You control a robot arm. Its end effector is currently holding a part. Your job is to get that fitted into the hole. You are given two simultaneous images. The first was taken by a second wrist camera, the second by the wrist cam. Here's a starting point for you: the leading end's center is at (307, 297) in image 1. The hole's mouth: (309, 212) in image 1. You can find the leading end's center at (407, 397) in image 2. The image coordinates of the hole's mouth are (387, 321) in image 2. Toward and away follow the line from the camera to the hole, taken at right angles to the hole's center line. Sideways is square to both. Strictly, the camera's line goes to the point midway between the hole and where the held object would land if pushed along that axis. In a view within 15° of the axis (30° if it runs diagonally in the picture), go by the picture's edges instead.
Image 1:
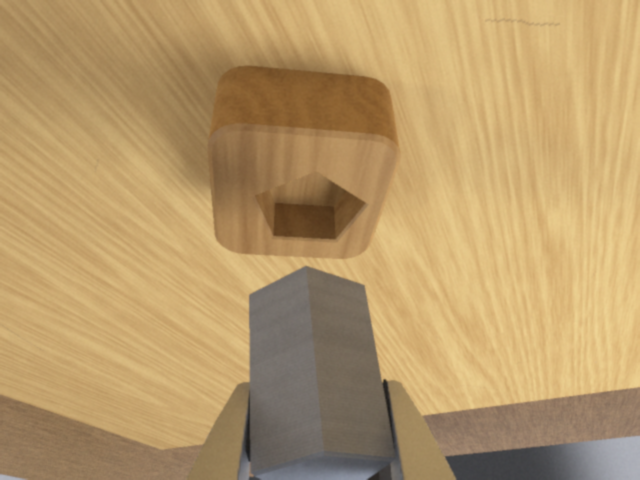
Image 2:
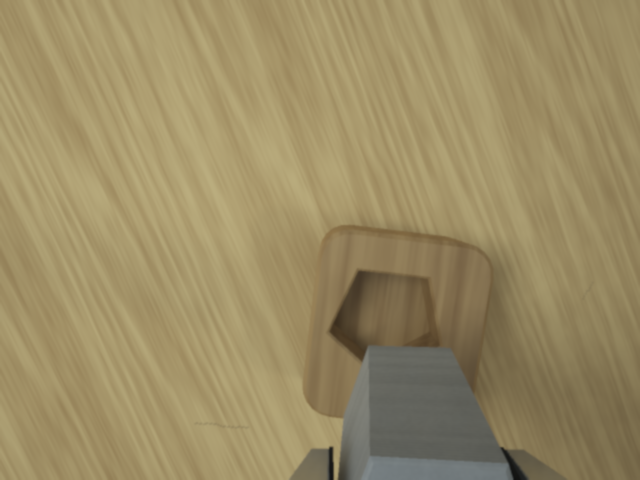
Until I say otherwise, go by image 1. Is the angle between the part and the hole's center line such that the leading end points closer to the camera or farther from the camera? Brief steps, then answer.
If it were straight, the part would be seen about 61° from end-on
It's seen about 59° from end-on
Its tail end leans 61 - 59 = 2° closer to the camera, so its leading end points farther from the camera
Answer: farther
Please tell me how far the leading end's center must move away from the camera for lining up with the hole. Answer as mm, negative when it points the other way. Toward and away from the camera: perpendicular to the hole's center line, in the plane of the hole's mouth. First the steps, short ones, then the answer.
Image 1: leading end at (307, 297), hole at (309, 212)
Image 2: leading end at (407, 397), hole at (387, 321)
Let g be the gap along the axis, d the offset away from image 1's camera, and s the offset to the right in image 1
s ≈ -0.7 mm
In image 1 it looks 23.5 mm out along the axis: 0.78 g + 0.63 d = 23.5
In image 2 it looks 18.5 mm out along the axis: 0.3 g - 0.86 d - 0.41 s = 18.5
Solving: g = 36.9 mm, d = -8.3 mm
Answer: 8.3
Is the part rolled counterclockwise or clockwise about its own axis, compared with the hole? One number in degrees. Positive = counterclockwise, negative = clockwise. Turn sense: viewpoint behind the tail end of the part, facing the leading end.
7
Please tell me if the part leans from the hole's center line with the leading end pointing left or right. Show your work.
Leading end at (307, 297)
30 mm back along its center line: (317, 404)
If it were straight, that would be at (307, 406)
The difference has a component of 9.5 px right
At about 4.15 px/mm, that's 9.5 / 4.15 = 2.3 mm
Its tail end leans asin(2.3 / 30) = 4° that way, so its leading end points left
Answer: left
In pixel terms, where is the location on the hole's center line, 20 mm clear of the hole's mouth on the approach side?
(309, 262)
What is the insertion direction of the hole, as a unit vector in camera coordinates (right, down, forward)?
[-0.02, -0.81, 0.58]
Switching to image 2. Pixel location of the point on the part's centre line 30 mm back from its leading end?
(422, 476)
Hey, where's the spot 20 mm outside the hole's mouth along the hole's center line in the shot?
(395, 341)
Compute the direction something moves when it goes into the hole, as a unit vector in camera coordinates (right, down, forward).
[0.02, -0.11, 0.99]
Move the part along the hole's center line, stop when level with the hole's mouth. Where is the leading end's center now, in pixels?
(388, 347)
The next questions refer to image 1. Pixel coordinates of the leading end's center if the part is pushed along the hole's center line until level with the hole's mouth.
(306, 196)
